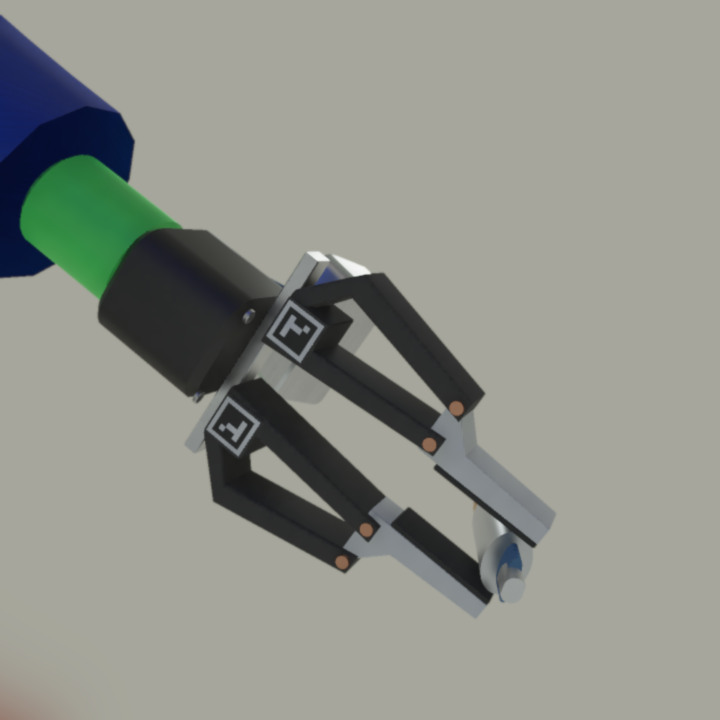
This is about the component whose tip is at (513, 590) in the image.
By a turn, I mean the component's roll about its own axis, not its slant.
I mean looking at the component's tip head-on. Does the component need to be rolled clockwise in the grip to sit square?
Yes

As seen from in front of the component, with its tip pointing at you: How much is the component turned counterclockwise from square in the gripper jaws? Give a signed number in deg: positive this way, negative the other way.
18
